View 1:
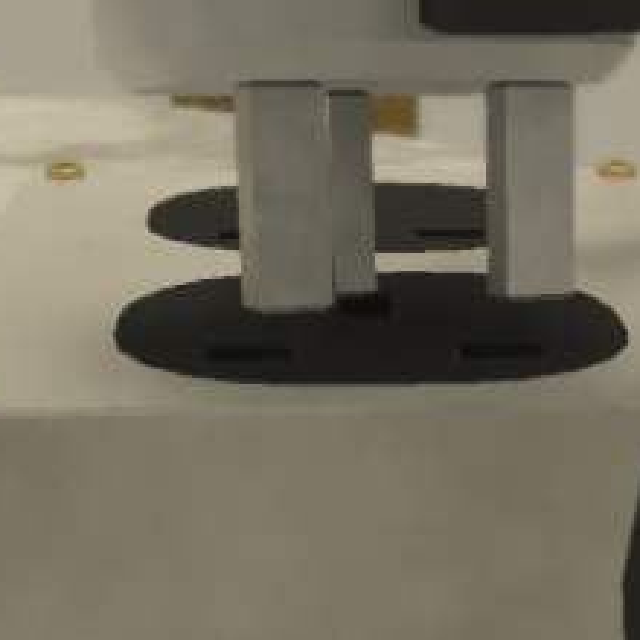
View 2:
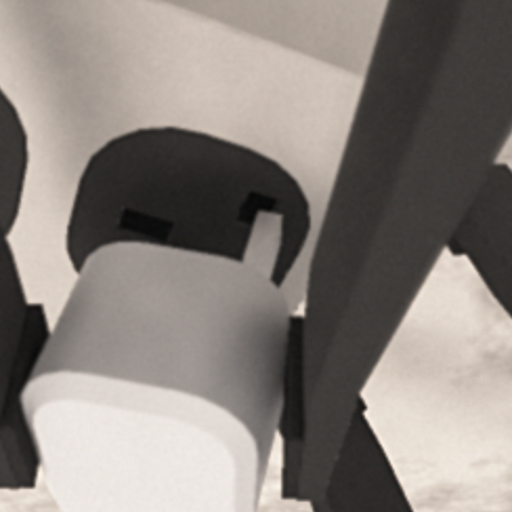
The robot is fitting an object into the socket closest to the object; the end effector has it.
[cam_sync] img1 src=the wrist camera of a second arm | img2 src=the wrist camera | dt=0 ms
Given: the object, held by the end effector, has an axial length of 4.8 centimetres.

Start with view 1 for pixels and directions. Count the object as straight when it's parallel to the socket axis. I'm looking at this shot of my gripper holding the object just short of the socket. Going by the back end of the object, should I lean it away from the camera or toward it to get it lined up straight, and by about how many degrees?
Toward the camera, 10°
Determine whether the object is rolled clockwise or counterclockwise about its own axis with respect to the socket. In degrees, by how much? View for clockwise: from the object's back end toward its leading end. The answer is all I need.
counterclockwise, 19 degrees
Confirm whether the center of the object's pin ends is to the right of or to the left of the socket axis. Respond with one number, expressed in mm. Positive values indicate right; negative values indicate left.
-0.1
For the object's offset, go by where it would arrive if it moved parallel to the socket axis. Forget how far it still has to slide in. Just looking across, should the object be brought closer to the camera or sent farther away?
farther away
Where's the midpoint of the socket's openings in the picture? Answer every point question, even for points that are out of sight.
(371, 322)
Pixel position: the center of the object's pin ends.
(370, 299)
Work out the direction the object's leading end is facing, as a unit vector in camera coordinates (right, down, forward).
[0.02, 0.97, 0.26]
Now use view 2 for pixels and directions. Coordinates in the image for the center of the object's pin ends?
(216, 263)
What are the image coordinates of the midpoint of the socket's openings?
(185, 238)
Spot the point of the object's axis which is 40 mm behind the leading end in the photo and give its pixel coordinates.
(154, 441)
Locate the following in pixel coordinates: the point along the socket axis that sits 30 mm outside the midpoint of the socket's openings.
(170, 371)
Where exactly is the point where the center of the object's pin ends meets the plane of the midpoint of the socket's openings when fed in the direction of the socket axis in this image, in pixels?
(217, 249)
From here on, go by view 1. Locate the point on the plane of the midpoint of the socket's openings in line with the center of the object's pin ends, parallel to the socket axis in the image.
(370, 339)
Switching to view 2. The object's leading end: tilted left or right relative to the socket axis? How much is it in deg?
right, 10 degrees
